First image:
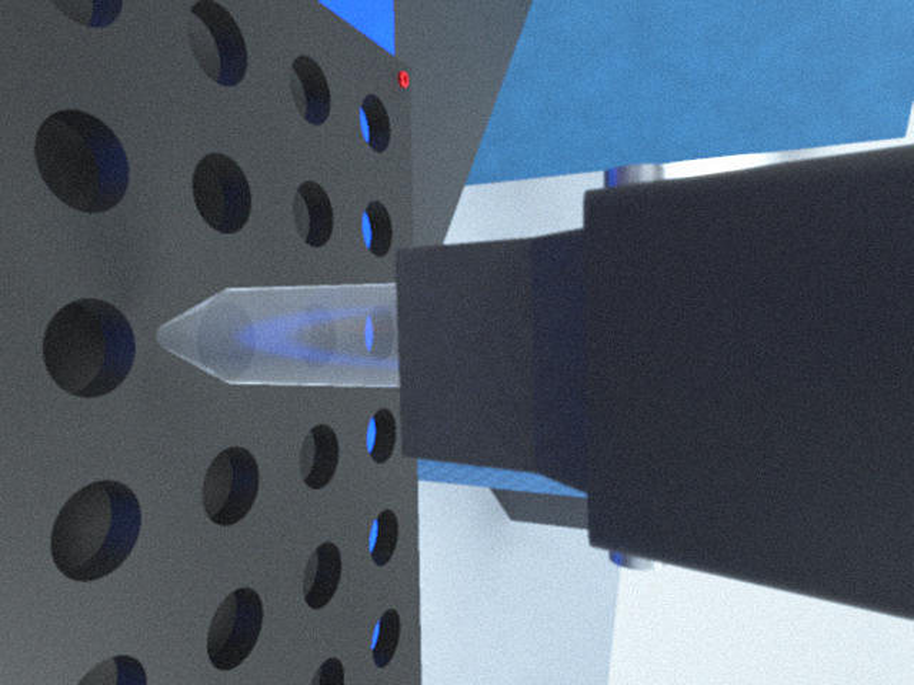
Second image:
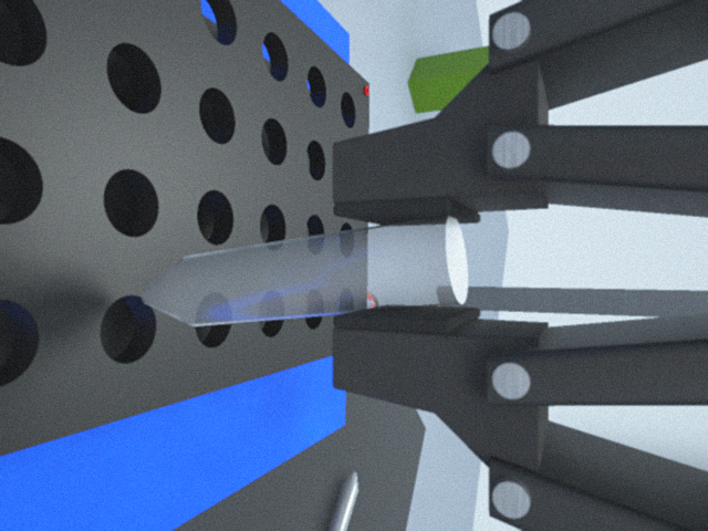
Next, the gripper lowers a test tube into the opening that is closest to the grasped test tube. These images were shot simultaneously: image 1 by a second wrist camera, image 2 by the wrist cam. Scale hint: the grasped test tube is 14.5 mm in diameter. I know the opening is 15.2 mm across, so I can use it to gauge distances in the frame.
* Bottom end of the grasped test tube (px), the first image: (165, 336)
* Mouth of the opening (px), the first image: (92, 348)
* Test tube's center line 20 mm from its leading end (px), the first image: (274, 335)
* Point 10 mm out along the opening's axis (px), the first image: (138, 348)
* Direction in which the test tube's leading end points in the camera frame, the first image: [-0.95, 0.00, 0.31]
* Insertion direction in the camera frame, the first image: [-0.91, 0.00, 0.41]
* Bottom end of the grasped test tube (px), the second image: (148, 296)
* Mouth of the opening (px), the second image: (130, 329)
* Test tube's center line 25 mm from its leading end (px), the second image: (243, 284)
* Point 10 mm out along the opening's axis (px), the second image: (163, 331)
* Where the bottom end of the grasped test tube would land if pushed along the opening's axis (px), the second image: (125, 295)
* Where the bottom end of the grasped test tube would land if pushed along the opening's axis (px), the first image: (134, 336)
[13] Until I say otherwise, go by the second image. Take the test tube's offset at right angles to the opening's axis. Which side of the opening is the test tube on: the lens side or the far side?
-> the lens side
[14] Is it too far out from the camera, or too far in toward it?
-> Too far in toward the camera, 2.3 mm.
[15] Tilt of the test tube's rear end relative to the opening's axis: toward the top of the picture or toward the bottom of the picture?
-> Up
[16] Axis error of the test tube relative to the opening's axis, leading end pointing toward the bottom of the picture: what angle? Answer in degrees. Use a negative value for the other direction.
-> 6.5
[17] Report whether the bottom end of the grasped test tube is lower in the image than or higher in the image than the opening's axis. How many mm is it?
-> 7.4 mm higher
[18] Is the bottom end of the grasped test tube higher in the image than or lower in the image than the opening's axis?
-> Higher
